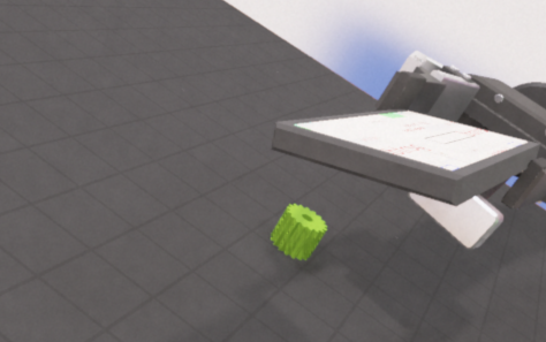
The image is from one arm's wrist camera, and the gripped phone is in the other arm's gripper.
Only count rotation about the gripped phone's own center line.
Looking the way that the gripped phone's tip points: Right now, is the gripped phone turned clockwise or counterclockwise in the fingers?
clockwise

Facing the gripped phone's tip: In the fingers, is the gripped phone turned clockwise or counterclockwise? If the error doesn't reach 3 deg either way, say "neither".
counterclockwise
